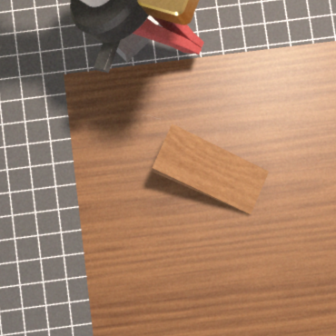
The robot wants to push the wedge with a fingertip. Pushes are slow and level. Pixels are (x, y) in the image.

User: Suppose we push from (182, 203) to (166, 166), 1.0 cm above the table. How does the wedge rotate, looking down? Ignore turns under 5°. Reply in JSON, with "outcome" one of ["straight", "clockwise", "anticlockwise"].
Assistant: {"outcome": "clockwise"}
